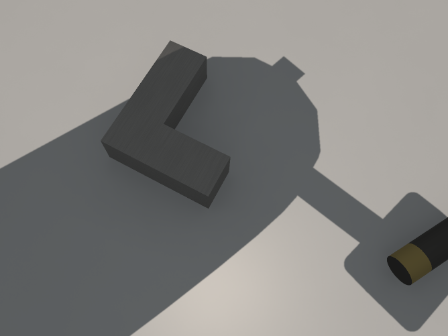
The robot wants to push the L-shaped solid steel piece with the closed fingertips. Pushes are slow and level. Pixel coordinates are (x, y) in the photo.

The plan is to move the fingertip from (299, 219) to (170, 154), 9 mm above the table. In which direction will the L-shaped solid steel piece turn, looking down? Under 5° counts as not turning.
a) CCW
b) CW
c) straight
b
